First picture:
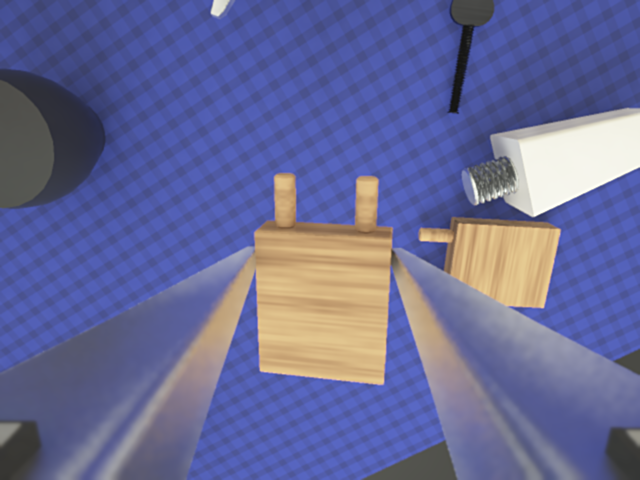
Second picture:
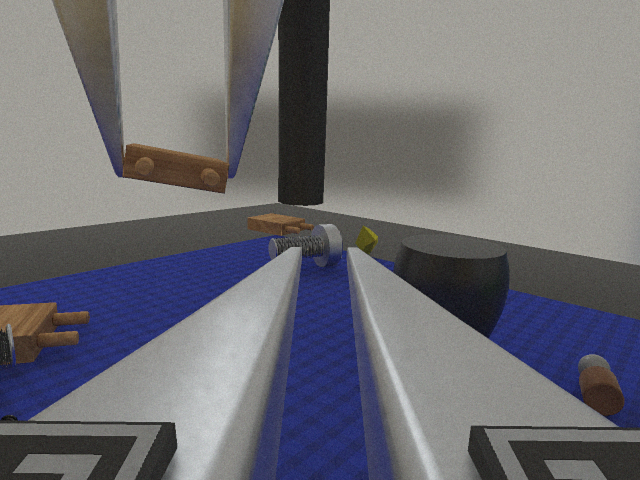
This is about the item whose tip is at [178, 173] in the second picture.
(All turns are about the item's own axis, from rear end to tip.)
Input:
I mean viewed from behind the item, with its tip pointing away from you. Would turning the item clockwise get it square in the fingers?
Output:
yes
